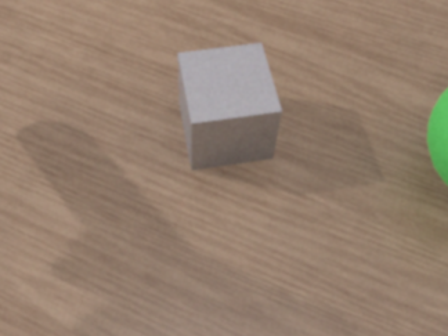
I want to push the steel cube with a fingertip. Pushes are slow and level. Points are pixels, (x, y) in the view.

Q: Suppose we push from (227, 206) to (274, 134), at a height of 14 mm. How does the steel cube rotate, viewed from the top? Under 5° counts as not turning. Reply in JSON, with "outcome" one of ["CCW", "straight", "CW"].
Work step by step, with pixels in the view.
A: In the view, it goes mostly up.
The center of mass is at (226, 107). Projected to the push's height, it's at (225, 114).
The push's line passes right of the center of mass.
Pushing up, right of the center of mass, turns it counterclockwise.
Answer: {"outcome": "CCW"}
